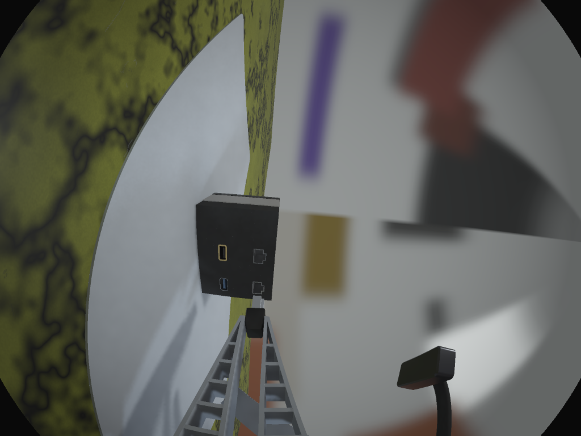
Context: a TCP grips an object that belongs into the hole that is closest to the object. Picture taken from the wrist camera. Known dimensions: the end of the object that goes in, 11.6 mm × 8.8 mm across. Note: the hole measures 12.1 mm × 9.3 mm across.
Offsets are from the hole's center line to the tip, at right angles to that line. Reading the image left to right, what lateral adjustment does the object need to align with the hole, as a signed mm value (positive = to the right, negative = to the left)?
-1.8 mm

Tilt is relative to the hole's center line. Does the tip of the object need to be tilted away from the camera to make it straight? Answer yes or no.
yes

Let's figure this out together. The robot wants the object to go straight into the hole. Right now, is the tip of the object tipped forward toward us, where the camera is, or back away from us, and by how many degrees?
Forward toward us, 5 degrees.
